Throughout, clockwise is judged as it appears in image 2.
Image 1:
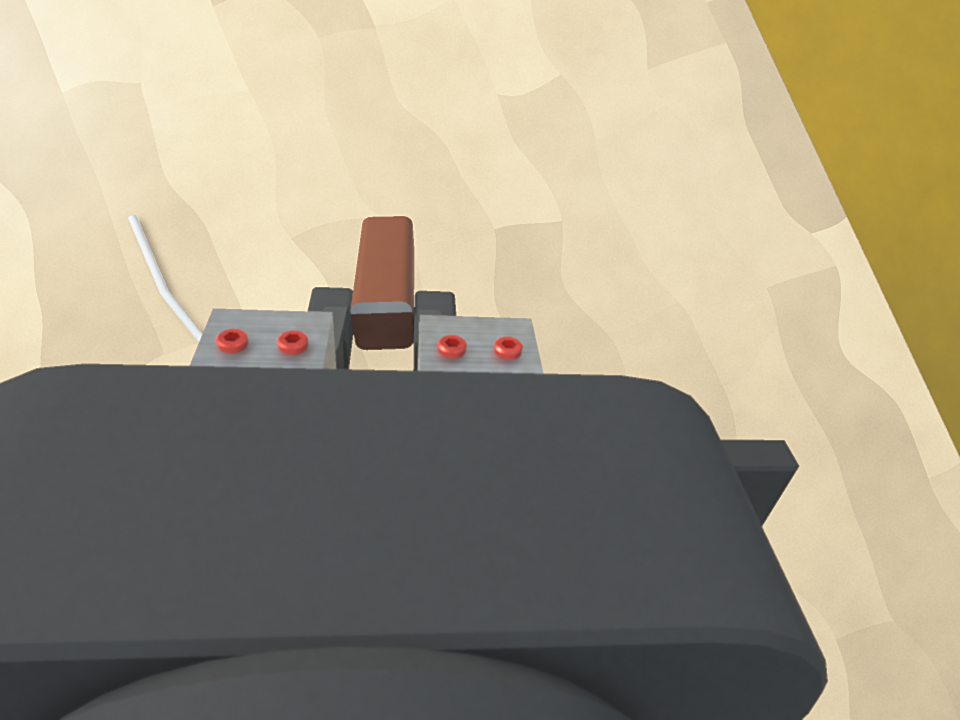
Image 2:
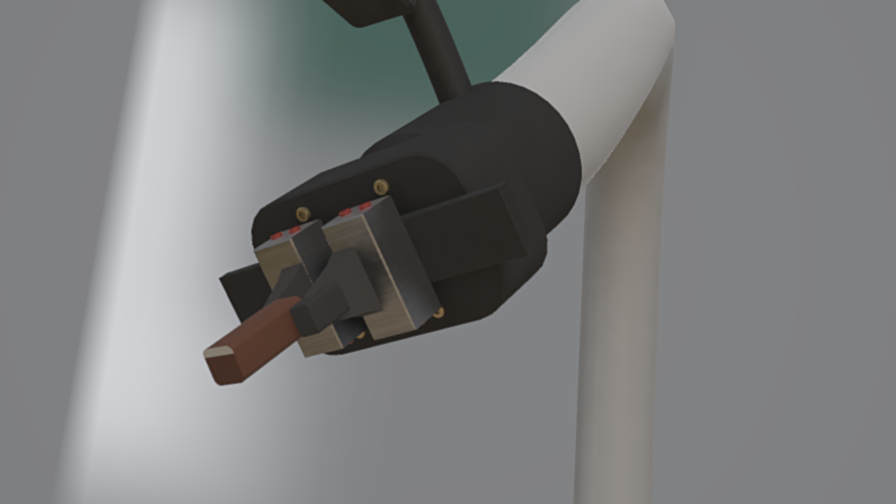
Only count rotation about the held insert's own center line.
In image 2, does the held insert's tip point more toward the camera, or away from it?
Toward
